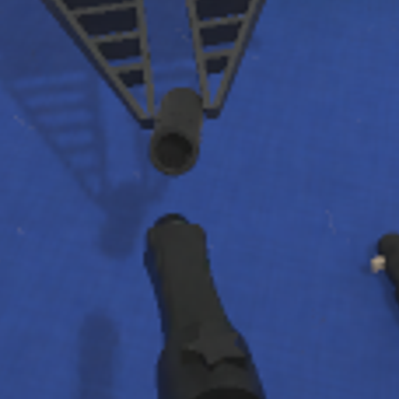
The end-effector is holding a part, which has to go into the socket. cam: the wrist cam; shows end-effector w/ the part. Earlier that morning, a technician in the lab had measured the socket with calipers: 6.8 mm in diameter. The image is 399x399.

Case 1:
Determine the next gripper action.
Tilt the part's rear end 10.0° to the left and 4.0° further from the camera, pivoting on its tip. Shift the part 2 mm to the left and 3 mm nearer to the camera. Then slide it straight in.
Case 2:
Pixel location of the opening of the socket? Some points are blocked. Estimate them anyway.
(173, 151)
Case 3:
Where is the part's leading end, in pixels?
(171, 233)
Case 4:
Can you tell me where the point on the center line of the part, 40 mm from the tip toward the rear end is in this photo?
(209, 393)
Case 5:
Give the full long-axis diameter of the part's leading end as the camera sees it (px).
44 px
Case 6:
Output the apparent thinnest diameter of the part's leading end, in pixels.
40 px
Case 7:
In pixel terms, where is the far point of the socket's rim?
(170, 169)
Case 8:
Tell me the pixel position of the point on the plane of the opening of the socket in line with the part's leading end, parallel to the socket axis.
(181, 168)
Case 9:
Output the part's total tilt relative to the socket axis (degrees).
10.8°
